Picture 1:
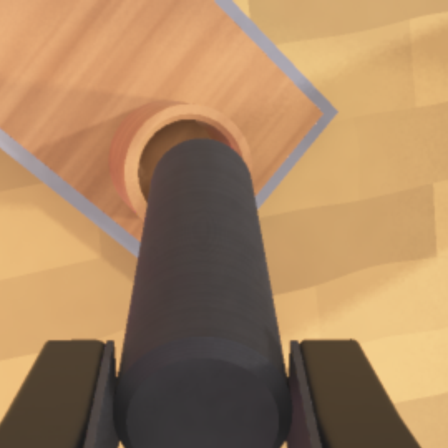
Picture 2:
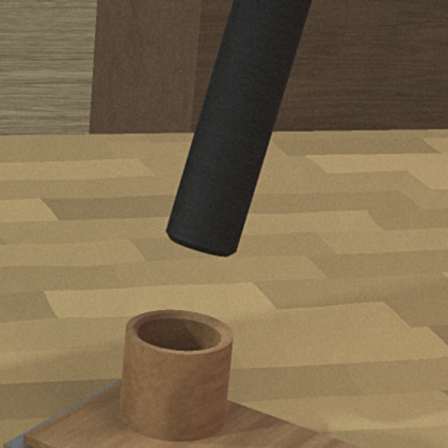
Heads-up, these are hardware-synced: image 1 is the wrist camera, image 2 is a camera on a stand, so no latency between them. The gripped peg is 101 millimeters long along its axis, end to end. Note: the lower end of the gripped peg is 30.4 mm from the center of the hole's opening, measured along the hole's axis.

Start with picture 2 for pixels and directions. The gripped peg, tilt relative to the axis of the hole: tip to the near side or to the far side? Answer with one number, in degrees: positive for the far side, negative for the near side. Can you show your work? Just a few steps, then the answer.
If it were straight, the gripped peg would be seen about 69° from end-on
It's seen about 82° from end-on
Its rear end leans 82 - 69 = 13° to the far side, so its tip points to the near side
So: -13
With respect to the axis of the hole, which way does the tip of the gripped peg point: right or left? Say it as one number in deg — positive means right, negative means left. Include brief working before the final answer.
Tip at [199, 247]
50 mm back along its center line: [243, 99]
If it were straight, that would be at [212, 99]
The difference has a component of 30.9 px right
At about 3.13 px/mm, that's 30.9 / 3.13 = 9.9 mm
Its rear end leans asin(9.9 / 50) = 11° that way, so its tip points left
So: -11
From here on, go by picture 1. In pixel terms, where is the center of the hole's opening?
[189, 173]
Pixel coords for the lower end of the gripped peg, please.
[201, 187]
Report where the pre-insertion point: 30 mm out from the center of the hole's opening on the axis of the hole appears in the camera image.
[217, 188]
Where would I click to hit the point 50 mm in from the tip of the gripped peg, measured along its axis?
[202, 271]
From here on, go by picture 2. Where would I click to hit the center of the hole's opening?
[179, 331]
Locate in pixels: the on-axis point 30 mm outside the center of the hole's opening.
[186, 247]
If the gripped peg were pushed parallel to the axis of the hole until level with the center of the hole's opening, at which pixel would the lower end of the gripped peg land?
[191, 332]
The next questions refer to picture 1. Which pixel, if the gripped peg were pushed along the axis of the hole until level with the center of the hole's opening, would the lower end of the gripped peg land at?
[175, 172]
